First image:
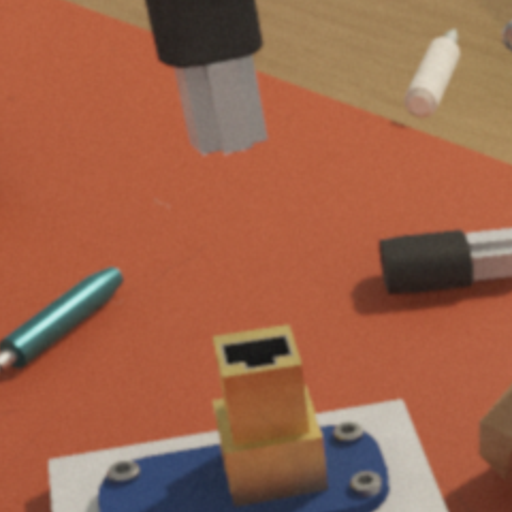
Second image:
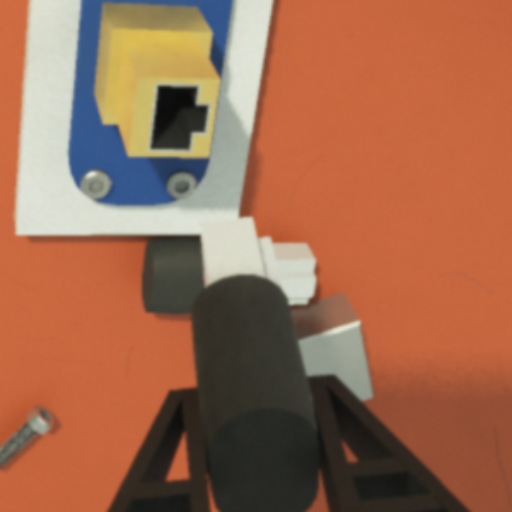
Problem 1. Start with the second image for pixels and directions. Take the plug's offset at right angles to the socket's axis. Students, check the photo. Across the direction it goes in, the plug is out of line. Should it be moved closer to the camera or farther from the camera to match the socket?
Farther
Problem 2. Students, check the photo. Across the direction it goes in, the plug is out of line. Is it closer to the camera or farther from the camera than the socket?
Closer
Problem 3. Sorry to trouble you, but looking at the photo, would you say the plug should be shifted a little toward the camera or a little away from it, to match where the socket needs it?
away
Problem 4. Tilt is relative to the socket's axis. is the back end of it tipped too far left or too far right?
left
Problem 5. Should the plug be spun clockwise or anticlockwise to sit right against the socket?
clockwise
